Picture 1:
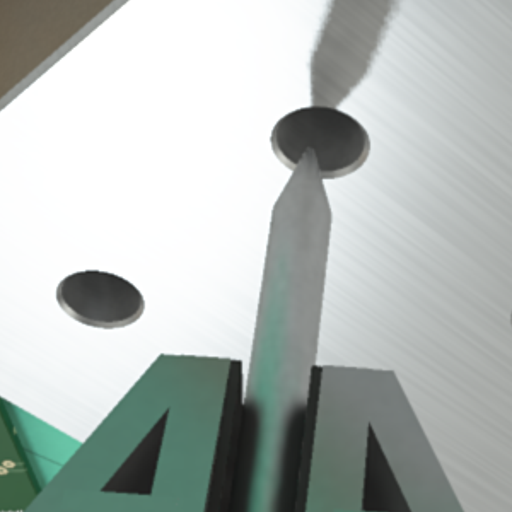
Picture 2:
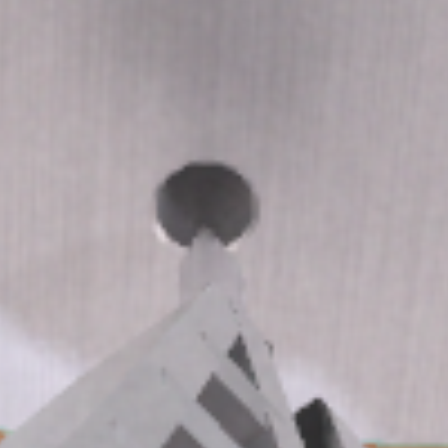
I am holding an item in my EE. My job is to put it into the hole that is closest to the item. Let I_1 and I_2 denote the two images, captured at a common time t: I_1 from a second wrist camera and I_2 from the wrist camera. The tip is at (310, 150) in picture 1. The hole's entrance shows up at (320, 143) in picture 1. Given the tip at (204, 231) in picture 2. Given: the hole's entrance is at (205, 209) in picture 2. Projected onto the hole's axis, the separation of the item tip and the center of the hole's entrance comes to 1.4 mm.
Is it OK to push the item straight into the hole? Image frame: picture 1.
Yes. It's lined up and straight, so guide it straight in.
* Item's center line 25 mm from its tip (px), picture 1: (272, 439)
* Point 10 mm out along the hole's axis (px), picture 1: (307, 246)
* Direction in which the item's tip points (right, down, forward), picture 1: [0.06, -0.74, 0.67]
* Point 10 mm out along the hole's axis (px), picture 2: (212, 283)
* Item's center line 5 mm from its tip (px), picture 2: (208, 267)
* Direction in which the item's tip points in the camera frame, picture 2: [-0.01, -0.43, 0.90]
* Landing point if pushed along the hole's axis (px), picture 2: (203, 221)
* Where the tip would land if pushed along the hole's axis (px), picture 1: (311, 137)
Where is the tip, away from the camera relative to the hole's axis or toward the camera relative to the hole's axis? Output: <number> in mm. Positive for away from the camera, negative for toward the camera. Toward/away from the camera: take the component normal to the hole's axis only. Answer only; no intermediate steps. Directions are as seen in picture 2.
0.8
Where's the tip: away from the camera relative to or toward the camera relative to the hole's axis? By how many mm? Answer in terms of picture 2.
Away, 0.8 mm
